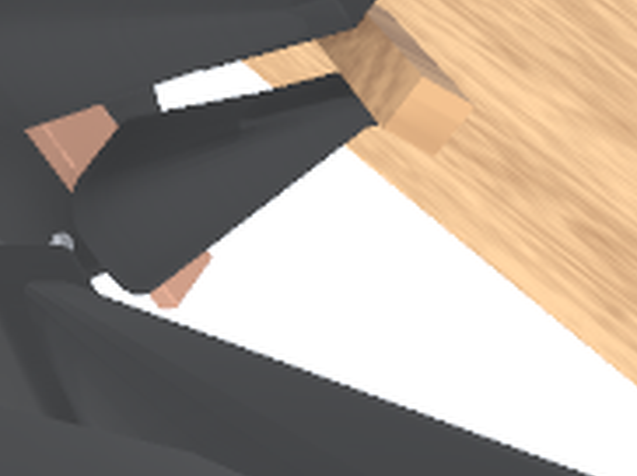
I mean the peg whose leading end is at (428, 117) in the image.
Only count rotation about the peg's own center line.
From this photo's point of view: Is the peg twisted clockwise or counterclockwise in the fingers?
counterclockwise
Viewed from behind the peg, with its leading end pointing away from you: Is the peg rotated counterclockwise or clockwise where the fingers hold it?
clockwise
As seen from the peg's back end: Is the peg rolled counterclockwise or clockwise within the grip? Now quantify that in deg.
clockwise, 24°
